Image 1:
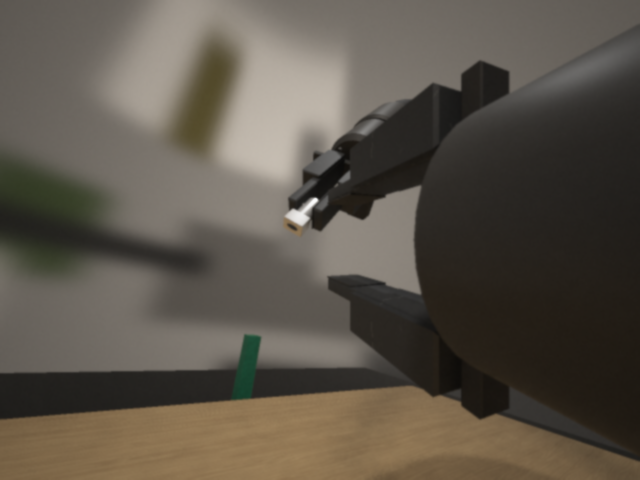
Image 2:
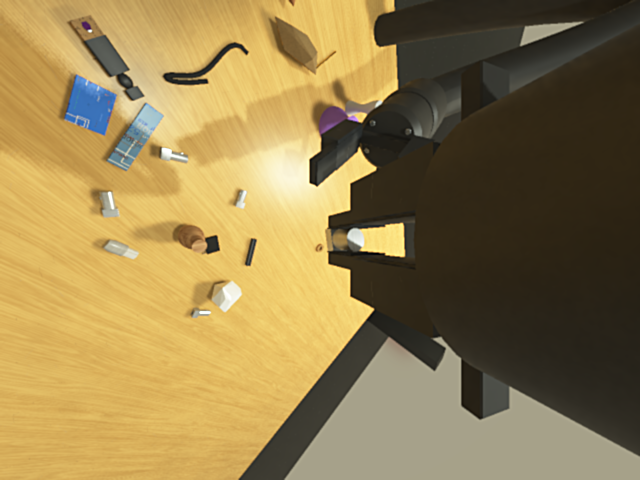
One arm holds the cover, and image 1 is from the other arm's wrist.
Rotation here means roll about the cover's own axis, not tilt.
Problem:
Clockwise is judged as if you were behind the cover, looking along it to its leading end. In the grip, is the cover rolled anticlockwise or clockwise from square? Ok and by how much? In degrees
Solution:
8.6° anticlockwise

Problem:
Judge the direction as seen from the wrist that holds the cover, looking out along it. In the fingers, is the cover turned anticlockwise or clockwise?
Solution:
Anticlockwise

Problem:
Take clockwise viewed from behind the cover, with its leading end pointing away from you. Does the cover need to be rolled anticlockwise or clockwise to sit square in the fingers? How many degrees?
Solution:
8.6° clockwise
